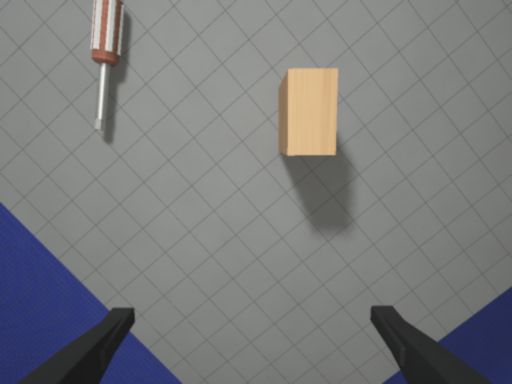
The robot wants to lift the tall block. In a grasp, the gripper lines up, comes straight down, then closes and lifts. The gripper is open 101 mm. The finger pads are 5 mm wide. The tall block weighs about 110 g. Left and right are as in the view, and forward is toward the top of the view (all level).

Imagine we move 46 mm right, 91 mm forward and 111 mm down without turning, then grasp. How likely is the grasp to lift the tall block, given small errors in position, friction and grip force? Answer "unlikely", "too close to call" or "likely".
likely

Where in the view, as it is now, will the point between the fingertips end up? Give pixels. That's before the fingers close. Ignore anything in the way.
(317, 115)

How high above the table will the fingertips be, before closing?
85 mm

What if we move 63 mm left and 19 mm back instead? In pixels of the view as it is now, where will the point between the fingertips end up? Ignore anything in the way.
(107, 355)
